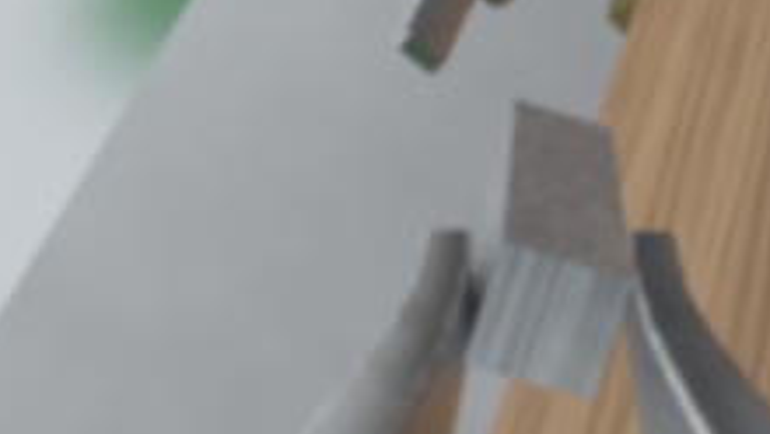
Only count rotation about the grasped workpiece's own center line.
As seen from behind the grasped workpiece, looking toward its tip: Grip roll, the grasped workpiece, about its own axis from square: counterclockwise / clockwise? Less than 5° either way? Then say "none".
Clockwise
